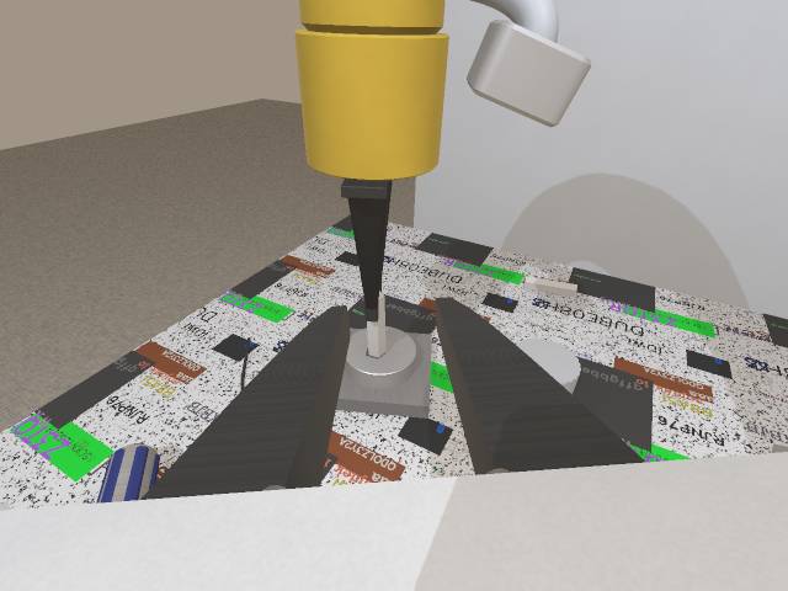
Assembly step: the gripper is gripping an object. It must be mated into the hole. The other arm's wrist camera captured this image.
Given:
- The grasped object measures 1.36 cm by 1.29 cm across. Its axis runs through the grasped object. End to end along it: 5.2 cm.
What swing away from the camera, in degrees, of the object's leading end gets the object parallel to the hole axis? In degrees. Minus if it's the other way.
0
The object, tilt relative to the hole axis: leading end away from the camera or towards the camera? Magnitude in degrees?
0°
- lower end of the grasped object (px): (376, 351)
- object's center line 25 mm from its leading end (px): (375, 325)
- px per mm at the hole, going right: 1.3
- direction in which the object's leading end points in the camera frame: [0.01, 0.82, 0.57]
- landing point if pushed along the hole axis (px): (376, 353)
